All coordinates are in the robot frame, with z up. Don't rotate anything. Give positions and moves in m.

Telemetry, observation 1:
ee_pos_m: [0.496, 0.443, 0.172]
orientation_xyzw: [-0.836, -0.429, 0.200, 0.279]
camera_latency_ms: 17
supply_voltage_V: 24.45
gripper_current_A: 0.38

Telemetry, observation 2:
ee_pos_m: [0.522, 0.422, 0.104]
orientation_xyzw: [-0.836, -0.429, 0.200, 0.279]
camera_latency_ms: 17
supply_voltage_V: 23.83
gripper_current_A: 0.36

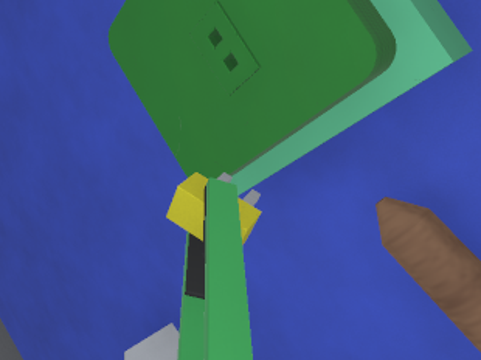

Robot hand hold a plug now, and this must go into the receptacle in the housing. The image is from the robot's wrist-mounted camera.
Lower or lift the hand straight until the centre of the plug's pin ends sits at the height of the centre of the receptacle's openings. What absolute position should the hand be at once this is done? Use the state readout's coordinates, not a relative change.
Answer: [0.522, 0.422, 0.080]

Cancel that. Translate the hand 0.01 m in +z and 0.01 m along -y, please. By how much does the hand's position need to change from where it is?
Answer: [0.000, -0.010, 0.010]
